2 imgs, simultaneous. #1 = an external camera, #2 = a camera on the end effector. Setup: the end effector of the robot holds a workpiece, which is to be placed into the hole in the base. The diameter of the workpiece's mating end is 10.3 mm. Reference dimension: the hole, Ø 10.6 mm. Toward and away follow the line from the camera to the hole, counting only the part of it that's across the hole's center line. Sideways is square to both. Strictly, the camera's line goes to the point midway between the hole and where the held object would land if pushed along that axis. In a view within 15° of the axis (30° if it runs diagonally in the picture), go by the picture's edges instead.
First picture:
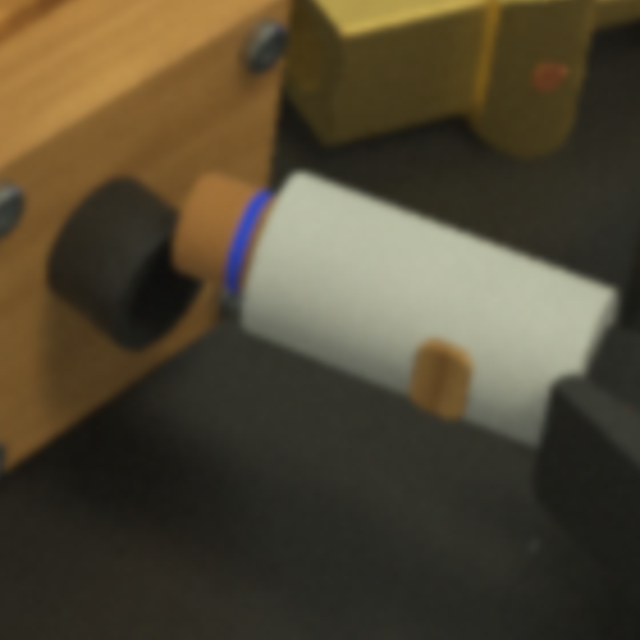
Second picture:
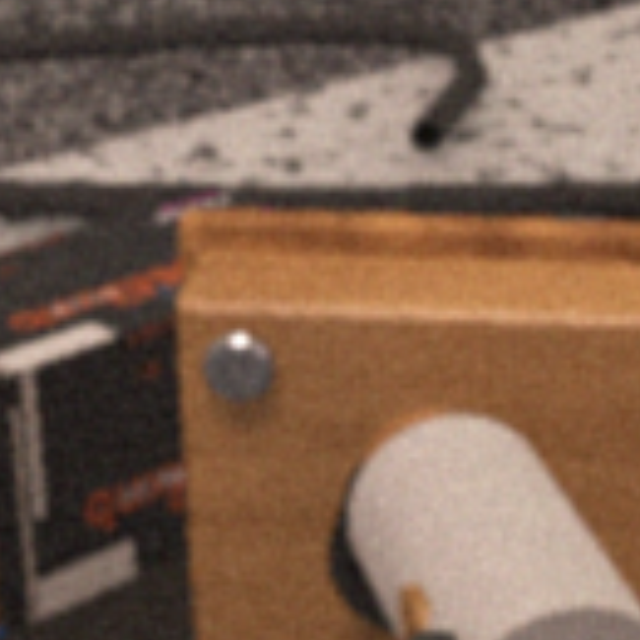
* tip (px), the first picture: x=192, y=219
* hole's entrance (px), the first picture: x=164, y=289
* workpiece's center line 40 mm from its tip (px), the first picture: x=582, y=371
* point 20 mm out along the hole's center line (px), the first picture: x=312, y=403
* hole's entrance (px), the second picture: x=413, y=561
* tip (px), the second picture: x=421, y=462
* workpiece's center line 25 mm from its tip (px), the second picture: x=504, y=603
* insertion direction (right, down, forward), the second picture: [0.00, -0.43, 0.90]
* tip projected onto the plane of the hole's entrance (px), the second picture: x=423, y=453
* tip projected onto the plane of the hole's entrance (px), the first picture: x=179, y=209

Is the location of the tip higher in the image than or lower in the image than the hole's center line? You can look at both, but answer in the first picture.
higher

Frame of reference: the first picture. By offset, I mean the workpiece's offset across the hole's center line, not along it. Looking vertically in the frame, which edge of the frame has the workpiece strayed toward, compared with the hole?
The top edge

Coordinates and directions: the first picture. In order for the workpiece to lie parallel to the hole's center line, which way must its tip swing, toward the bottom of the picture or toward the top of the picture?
up

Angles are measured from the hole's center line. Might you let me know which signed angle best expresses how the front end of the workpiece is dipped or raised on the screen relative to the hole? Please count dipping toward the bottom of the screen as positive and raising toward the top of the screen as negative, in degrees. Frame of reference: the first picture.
+15.3°

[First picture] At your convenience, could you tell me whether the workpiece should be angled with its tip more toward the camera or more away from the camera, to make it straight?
Away

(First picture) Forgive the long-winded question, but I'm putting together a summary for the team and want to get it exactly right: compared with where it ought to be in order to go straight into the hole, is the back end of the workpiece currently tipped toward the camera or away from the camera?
Away

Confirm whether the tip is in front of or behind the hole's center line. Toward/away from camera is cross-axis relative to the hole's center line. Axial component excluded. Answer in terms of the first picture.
in front

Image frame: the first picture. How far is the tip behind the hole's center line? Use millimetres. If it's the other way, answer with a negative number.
-8
